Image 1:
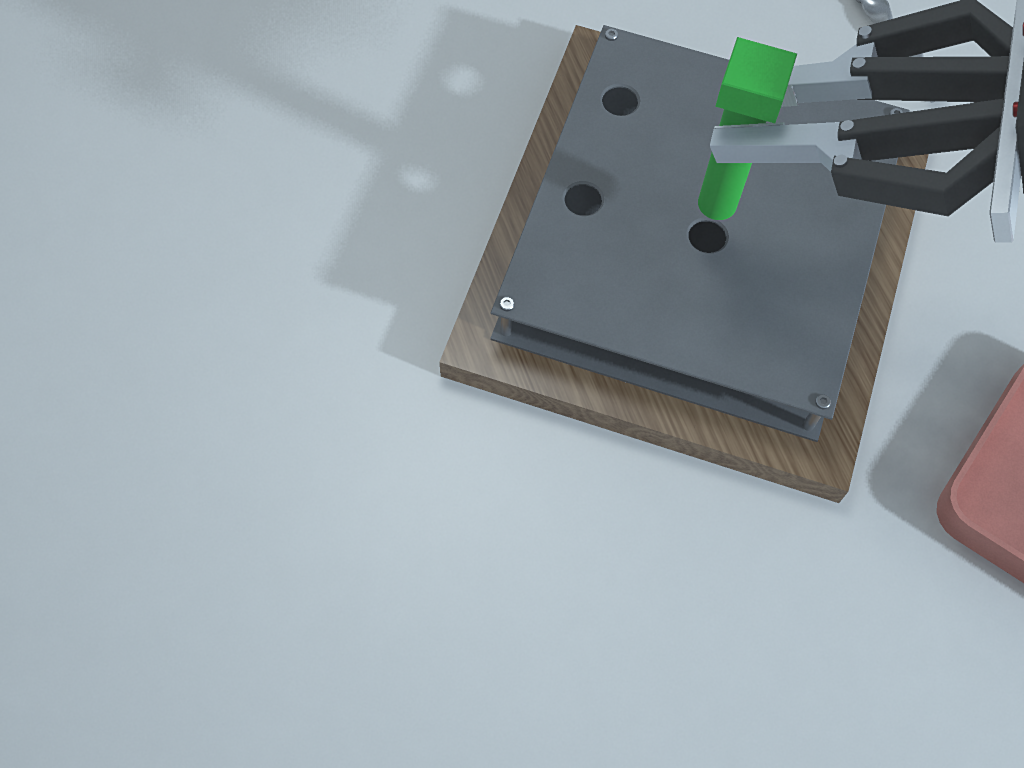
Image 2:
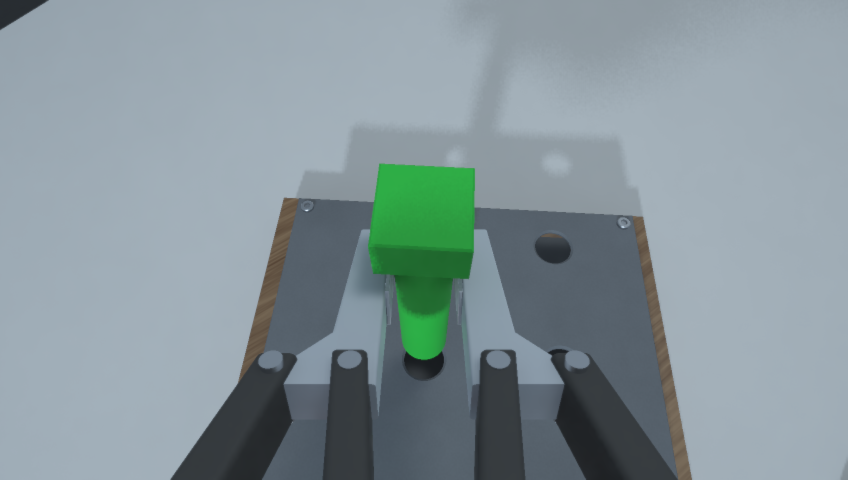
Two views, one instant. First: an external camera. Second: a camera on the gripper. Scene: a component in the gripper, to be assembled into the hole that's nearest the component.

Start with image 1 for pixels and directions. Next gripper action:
It's lined up and straight, so push it straight in.
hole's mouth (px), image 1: x=707, y=235
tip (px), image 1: x=717, y=203
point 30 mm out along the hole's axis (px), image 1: x=719, y=197
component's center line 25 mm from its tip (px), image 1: x=728, y=169
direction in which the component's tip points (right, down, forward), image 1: [-0.02, 0.41, 0.91]
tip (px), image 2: x=424, y=337
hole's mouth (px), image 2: x=424, y=358
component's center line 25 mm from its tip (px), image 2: x=424, y=312
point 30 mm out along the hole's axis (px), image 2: x=424, y=333
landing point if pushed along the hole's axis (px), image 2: x=423, y=358
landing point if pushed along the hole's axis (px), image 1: x=707, y=235
